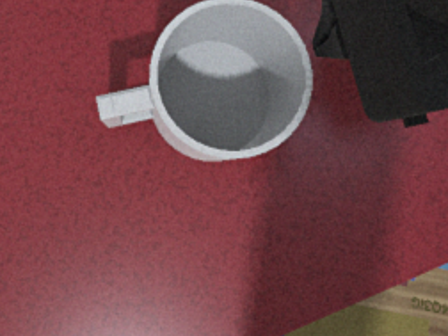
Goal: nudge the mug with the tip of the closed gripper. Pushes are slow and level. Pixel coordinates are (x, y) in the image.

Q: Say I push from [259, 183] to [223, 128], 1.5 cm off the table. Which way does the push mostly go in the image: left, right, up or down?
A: up

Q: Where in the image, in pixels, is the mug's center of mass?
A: [208, 92]

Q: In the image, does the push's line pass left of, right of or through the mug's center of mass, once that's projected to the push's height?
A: Through it

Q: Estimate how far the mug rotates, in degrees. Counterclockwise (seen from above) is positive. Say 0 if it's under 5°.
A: 0
